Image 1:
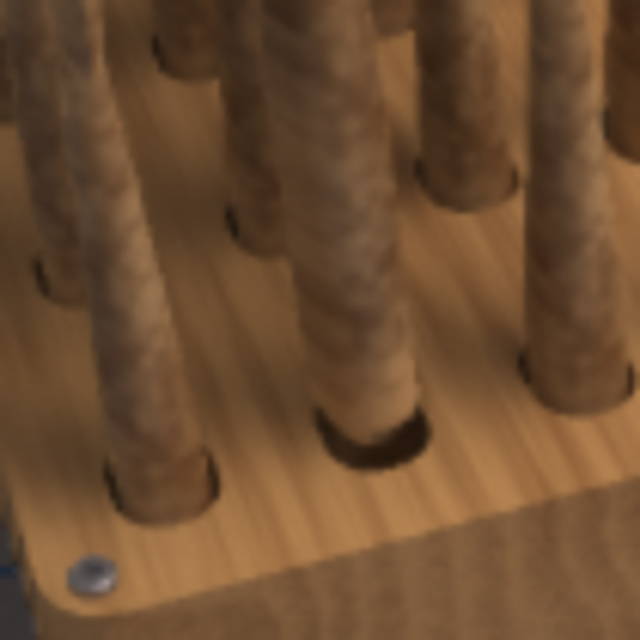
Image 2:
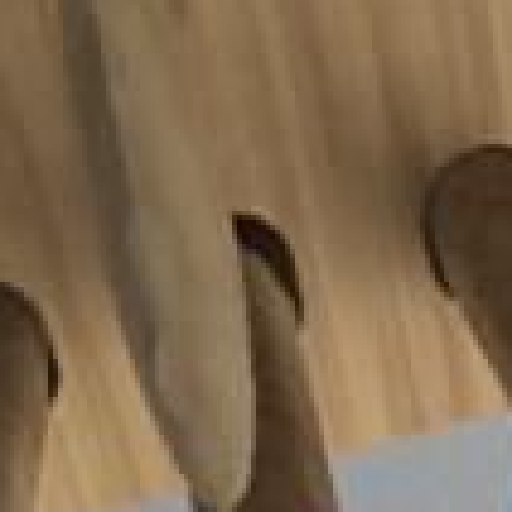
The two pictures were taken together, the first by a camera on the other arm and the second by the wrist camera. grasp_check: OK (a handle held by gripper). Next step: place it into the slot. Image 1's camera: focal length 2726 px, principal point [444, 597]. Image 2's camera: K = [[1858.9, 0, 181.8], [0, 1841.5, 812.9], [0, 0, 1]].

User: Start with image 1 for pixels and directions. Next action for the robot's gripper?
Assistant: Twist the handle 18 degrees clockwise, as seen from its back end. Then push it straight in.
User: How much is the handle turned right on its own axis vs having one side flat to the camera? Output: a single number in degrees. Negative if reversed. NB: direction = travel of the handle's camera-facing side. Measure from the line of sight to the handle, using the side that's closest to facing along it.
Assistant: 29
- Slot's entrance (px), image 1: [372, 424]
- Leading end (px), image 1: [366, 422]
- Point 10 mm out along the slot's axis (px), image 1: [363, 351]
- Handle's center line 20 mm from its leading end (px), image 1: [347, 272]
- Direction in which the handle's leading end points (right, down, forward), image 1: [0.07, 0.71, 0.70]
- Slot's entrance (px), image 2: [236, 294]
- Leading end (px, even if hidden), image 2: [229, 292]
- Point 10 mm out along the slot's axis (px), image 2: [244, 343]
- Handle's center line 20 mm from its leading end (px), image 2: [246, 396]
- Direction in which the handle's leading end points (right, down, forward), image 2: [-0.05, -0.64, 0.76]
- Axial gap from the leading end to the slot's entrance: 0.2 mm
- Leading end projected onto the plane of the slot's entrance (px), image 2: [229, 291]
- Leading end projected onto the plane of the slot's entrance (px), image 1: [366, 423]
